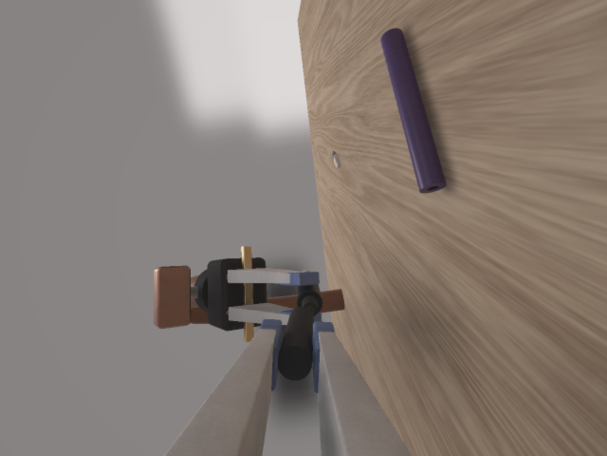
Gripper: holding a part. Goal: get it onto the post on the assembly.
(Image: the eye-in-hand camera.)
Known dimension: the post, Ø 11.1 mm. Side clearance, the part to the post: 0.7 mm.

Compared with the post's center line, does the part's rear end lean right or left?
Left
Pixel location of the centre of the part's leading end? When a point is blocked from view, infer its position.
(301, 318)
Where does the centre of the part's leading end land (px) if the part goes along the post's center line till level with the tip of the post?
(301, 312)
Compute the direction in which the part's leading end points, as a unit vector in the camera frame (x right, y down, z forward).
[0.07, -0.03, 1.00]
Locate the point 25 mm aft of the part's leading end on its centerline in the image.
(299, 334)
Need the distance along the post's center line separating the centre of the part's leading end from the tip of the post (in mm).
12.3 mm
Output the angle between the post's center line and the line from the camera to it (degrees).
16°
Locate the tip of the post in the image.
(310, 314)
